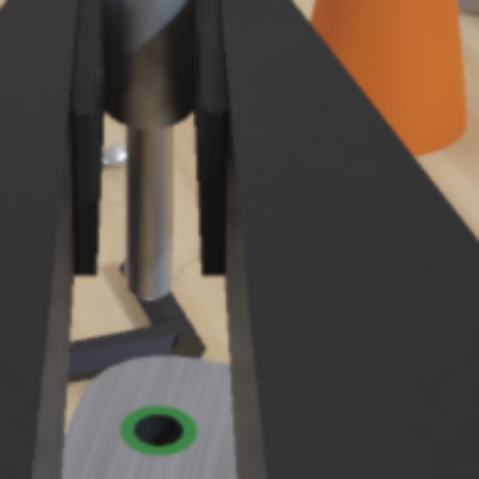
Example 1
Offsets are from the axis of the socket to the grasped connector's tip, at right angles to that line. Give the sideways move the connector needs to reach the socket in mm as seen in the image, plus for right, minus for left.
+1 mm
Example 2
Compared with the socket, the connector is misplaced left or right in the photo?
Left
